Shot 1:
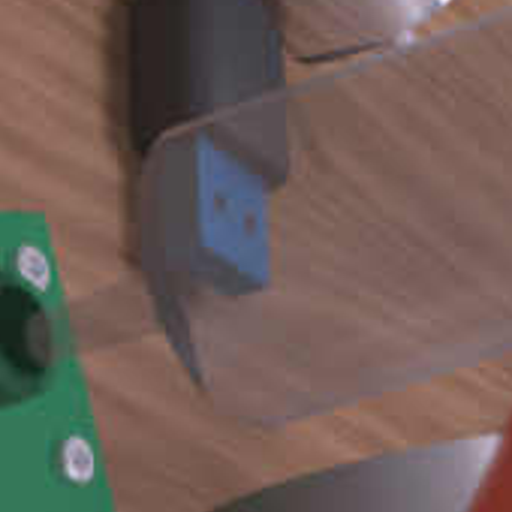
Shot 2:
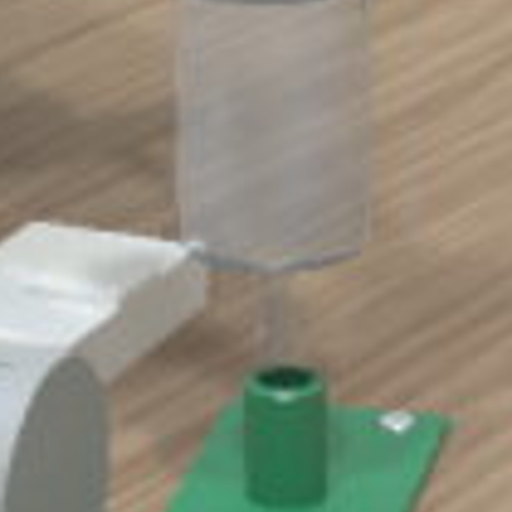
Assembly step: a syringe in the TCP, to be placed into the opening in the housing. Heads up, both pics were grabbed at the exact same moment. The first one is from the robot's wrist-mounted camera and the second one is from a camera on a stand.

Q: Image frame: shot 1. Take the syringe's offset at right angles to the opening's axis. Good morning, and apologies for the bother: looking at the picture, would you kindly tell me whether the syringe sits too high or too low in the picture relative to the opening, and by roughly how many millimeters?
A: Too low, by 1.1 mm

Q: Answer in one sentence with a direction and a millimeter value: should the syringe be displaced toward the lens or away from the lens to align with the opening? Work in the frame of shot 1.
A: It should be displaced 1.4 mm away from the lens.

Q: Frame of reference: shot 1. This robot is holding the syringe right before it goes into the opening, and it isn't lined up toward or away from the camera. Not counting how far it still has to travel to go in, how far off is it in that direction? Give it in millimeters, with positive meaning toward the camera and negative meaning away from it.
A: +1.4 mm

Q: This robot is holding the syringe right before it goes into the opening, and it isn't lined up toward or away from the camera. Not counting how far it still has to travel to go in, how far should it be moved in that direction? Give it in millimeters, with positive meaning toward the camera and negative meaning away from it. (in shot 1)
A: -1.4 mm
